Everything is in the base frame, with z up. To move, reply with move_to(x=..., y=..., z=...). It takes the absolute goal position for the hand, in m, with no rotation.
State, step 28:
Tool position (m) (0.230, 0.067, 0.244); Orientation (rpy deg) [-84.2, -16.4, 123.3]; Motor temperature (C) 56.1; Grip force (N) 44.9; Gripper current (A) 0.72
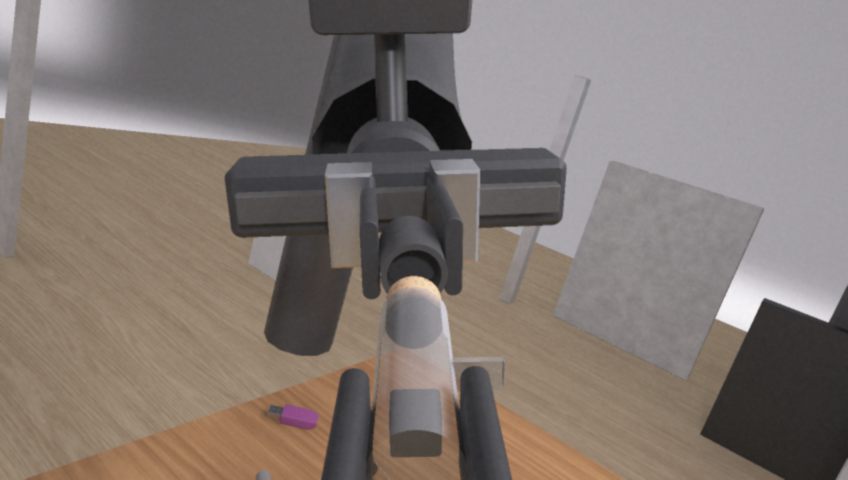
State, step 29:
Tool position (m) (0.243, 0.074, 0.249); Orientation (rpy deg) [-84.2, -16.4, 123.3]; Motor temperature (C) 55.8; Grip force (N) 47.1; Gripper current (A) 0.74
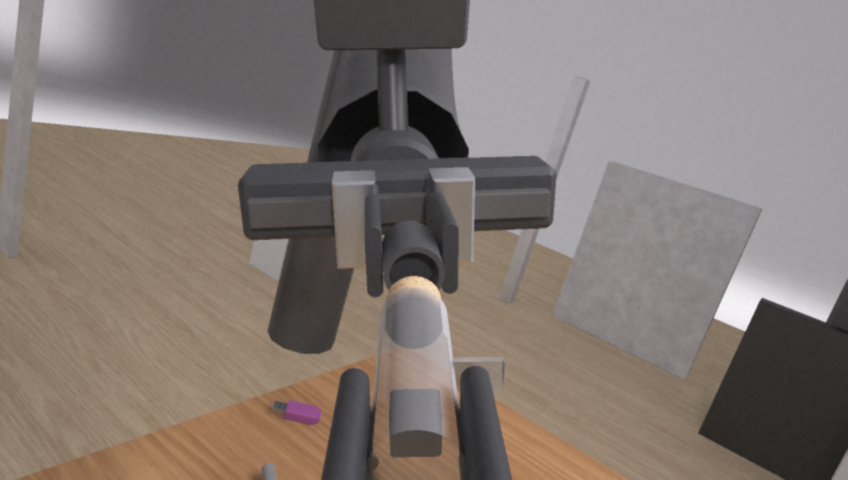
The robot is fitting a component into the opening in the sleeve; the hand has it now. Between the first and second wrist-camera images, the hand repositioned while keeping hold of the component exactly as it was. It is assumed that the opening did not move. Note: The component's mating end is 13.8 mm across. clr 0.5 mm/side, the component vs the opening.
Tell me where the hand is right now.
(0.243, 0.074, 0.249)
